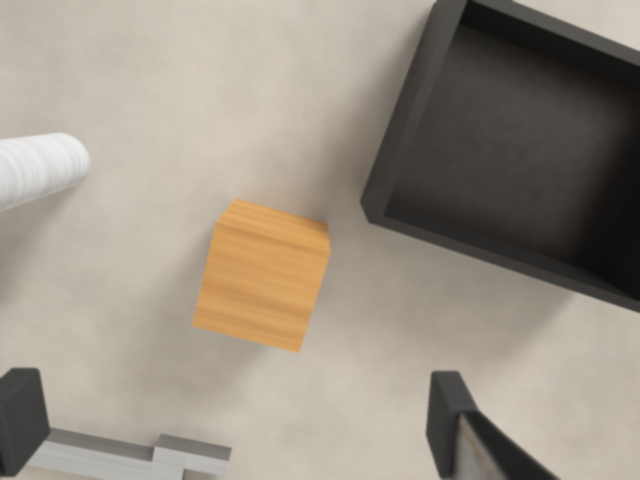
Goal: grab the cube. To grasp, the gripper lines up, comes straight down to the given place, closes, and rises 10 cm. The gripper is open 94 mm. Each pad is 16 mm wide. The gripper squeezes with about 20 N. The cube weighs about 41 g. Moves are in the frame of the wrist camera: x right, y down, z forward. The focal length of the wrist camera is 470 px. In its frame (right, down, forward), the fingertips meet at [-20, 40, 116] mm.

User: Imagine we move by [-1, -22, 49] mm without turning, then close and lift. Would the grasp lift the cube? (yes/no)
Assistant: no
